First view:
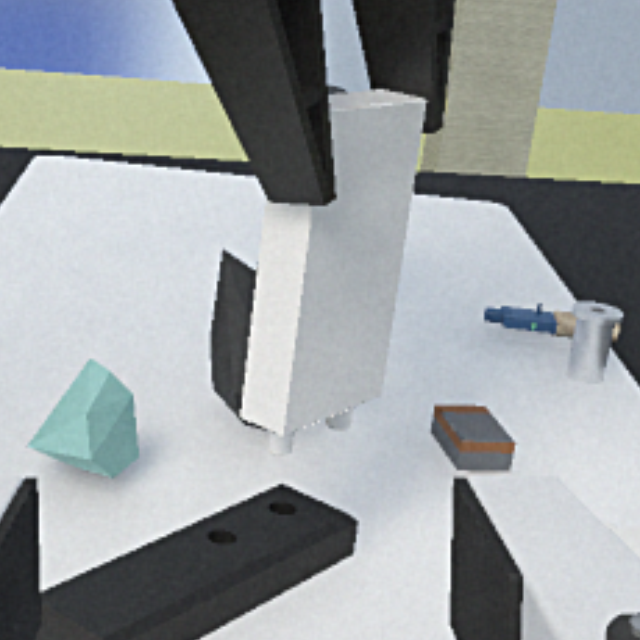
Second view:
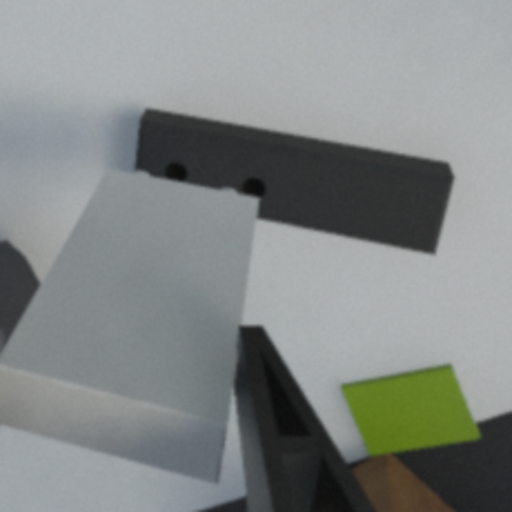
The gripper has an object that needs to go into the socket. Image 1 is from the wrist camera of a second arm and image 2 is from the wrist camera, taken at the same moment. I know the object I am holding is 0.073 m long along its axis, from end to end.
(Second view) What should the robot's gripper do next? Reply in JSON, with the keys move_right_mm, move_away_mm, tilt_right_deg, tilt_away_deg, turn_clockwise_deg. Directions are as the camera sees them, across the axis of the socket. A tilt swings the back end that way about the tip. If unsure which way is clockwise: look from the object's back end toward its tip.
{"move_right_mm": 6.6, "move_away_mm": 6.9, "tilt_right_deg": 0, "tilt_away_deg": 0, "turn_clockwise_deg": 0}
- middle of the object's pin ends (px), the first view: [309, 438]
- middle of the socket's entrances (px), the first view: [253, 522]
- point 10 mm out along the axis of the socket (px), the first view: [258, 481]
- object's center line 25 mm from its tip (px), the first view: [323, 328]
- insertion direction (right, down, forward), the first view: [-0.11, 0.94, 0.33]
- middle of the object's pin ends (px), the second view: [184, 188]
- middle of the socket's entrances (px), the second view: [214, 180]
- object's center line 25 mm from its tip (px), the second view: [164, 246]
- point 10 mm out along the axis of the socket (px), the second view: [209, 198]
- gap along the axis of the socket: 21 mm
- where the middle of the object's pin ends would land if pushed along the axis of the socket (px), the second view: [197, 150]
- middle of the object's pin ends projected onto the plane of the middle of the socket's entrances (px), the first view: [296, 528]
